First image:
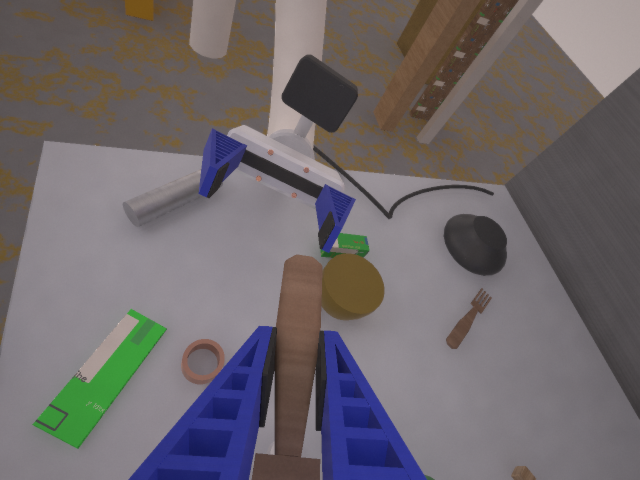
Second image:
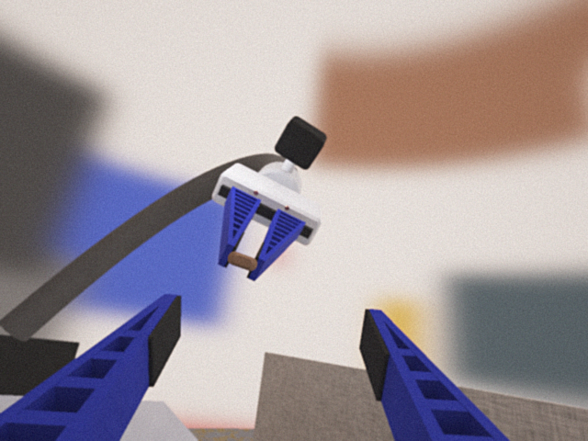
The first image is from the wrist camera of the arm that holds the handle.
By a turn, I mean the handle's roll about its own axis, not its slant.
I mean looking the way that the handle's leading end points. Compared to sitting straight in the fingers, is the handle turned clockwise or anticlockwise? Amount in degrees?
6 deg clockwise
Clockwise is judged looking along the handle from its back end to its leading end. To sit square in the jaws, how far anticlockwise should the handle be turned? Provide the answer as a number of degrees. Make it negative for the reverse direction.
+6
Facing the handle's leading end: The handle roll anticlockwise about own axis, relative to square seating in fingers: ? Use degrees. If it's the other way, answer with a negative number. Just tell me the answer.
+6
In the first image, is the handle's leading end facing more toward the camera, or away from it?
Away
